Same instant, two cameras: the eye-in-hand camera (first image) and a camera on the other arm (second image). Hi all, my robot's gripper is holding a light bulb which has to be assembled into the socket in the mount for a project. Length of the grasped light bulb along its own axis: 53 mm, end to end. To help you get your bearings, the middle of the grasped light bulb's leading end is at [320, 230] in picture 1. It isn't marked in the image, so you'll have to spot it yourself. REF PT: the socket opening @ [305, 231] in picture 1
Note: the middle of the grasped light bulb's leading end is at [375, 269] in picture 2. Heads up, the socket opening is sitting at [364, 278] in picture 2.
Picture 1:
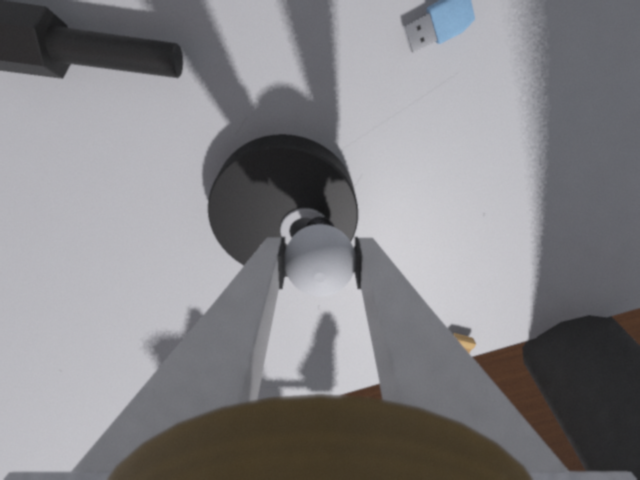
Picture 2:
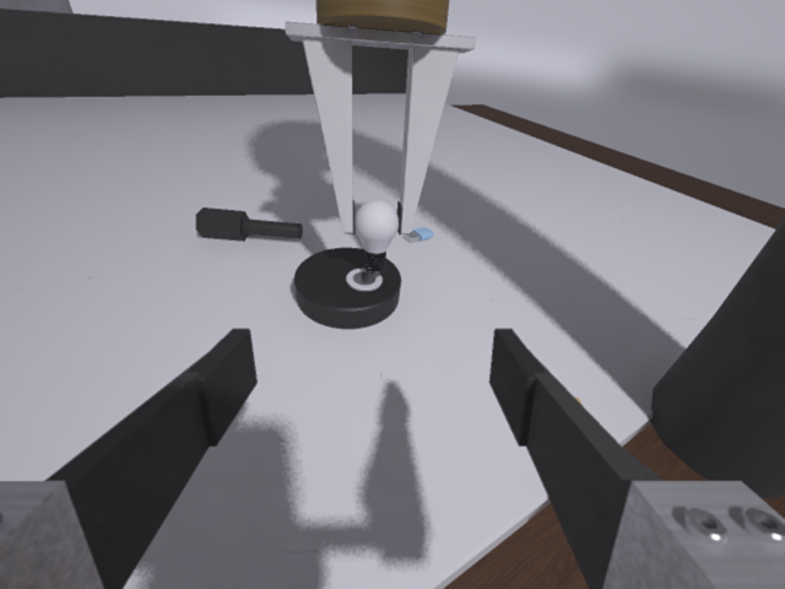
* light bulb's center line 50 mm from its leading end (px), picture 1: [320, 274]
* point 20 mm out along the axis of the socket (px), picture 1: [304, 251]
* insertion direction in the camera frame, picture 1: [-0.02, -0.54, 0.84]
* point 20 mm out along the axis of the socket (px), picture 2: [365, 256]
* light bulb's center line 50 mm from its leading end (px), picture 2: [377, 205]
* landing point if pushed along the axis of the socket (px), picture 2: [374, 275]
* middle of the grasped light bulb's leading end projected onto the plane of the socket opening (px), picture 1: [319, 225]

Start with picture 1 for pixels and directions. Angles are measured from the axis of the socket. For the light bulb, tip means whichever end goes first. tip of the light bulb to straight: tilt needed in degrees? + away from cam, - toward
-10°

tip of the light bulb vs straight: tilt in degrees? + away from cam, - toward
+10°

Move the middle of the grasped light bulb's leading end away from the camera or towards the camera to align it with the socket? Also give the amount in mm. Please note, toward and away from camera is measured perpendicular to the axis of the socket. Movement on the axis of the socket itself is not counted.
away, 4.1 mm

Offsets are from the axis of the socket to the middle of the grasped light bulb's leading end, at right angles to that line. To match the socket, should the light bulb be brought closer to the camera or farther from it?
Farther
